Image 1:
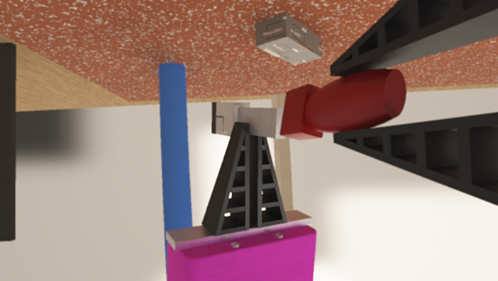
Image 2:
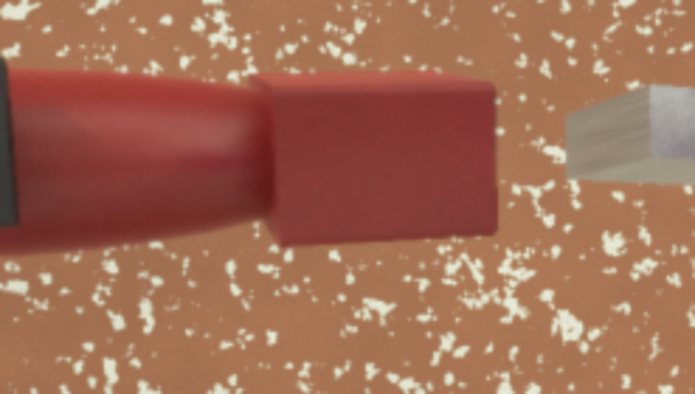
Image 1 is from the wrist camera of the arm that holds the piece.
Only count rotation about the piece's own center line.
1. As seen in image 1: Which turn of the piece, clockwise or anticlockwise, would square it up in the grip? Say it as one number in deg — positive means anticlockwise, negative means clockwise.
14

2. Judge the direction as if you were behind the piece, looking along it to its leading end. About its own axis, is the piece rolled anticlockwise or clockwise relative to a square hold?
Clockwise
